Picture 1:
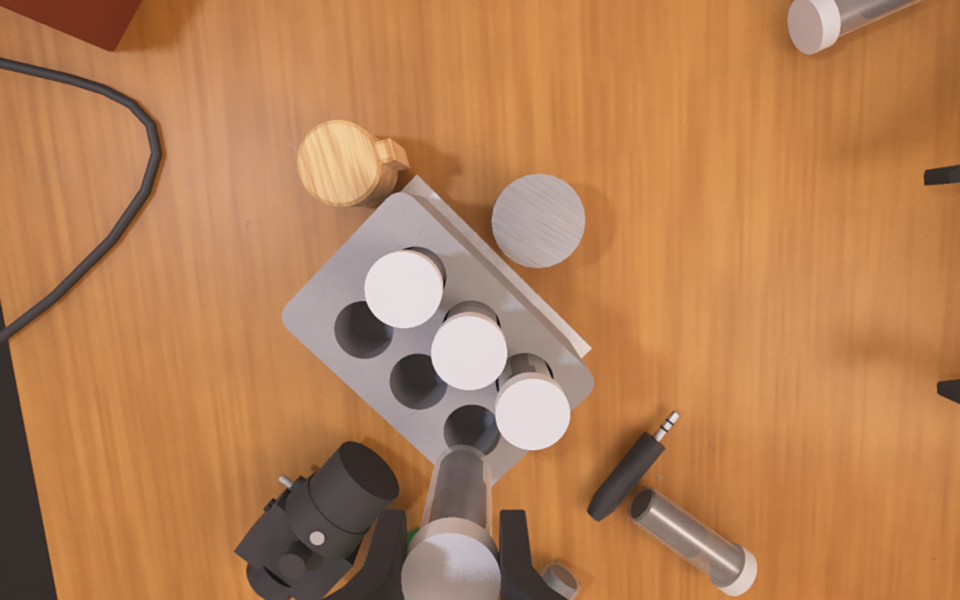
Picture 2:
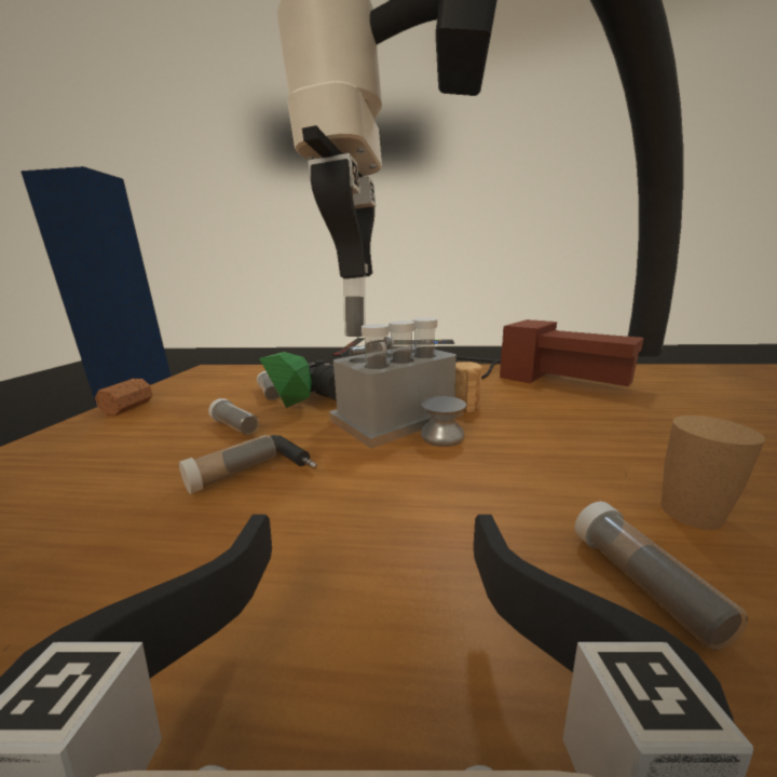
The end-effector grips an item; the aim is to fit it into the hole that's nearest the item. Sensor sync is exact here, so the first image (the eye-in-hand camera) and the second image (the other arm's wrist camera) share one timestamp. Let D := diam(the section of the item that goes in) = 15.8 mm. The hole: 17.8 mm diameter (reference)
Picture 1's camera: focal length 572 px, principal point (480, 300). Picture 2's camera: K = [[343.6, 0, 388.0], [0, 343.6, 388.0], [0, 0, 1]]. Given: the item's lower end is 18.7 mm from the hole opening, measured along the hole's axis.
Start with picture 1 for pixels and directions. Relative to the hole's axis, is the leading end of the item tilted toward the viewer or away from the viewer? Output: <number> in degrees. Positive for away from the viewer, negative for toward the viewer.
3
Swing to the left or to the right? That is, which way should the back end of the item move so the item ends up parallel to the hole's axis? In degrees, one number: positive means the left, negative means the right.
-1
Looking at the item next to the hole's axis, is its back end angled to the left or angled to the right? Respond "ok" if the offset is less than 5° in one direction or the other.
ok
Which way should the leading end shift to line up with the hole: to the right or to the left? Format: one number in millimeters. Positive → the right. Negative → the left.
2.2
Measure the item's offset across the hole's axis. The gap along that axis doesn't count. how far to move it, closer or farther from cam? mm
closer, 3.8 mm
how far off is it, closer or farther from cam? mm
farther, 3.8 mm
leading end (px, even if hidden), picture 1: (462, 470)
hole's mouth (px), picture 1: (472, 432)
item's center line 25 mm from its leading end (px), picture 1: (457, 514)
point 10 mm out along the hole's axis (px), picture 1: (471, 445)
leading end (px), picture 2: (354, 335)
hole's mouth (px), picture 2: (360, 360)
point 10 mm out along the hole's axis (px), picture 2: (359, 347)
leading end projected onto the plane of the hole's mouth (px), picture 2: (356, 359)
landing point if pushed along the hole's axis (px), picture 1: (464, 443)
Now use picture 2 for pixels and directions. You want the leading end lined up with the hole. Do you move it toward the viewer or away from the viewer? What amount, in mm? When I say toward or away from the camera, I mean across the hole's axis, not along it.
toward, 3.3 mm
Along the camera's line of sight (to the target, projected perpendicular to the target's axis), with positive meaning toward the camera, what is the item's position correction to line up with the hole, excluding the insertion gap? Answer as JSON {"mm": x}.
{"mm": 3.3}
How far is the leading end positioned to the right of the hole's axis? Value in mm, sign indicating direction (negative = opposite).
-3.0
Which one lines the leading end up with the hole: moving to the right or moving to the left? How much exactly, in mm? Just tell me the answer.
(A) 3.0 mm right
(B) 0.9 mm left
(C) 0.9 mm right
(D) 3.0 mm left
A
